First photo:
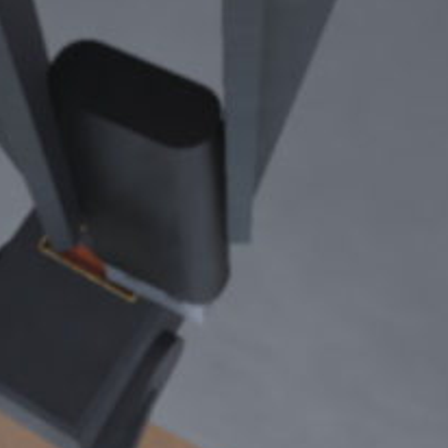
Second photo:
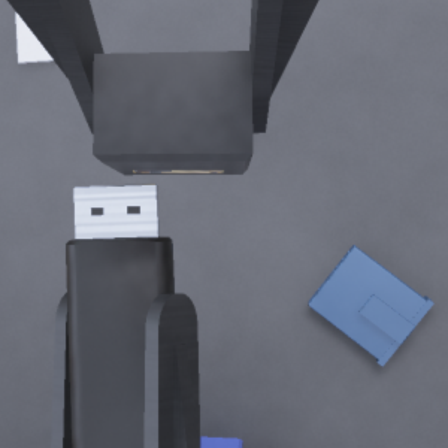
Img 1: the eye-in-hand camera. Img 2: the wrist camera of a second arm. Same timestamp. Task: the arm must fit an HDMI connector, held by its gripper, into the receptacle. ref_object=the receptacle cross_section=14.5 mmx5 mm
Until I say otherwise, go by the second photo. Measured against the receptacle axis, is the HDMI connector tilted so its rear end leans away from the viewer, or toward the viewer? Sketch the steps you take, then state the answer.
Tip at (116, 185)
30 mm back along its center line: (123, 365)
If it were straight, that would be at (115, 366)
The difference has a component of 1.0 px away from the viewer
At about 0.94 px/mm, that's 1.0 / 0.94 = 1.1 mm
Its rear end leans asin(1.1 / 30) = 2° that way, so its tip points toward the viewer
Answer: away

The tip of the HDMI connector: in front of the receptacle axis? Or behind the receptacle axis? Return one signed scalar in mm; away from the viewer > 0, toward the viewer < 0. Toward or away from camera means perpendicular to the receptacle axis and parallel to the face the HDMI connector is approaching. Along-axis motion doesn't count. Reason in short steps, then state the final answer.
The second photo: tip at (116, 185), receptacle at (178, 171)
The first photo: tip at (163, 288), receptacle at (96, 257)
Let g be the gap along the axis, d the offset away from the second photo's camera, and s the offset to the right in the second photo
s ≈ -10.5 mm
In the second photo it looks 2.3 mm out along the axis: 1.0 g + 0.07 d = 2.3
In the first photo it looks 7.4 mm across the axis (right is positive): 0.79 d - 0.62 s = 7.4
Solving: g = 2.2 mm, d = 1.1 mm
Answer: 1.1

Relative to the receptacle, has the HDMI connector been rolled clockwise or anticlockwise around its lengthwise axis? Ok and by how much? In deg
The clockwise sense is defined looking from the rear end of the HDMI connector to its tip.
3 degrees anticlockwise

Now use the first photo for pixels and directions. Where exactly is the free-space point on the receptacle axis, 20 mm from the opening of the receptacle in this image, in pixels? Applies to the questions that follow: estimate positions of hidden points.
(79, 193)

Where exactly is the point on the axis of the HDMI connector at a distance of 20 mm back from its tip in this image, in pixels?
(152, 218)

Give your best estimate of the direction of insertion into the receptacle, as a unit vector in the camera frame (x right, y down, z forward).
[0.09, 0.38, 0.92]

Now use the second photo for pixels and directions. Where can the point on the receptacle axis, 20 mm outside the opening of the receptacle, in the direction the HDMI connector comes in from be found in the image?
(179, 291)

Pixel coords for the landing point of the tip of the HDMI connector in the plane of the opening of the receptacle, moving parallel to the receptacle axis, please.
(116, 172)

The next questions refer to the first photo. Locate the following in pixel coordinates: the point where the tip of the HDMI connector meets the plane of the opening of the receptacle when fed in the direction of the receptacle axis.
(164, 294)

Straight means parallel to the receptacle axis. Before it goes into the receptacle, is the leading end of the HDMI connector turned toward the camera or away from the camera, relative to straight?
toward

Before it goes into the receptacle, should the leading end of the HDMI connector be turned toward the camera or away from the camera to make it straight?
away
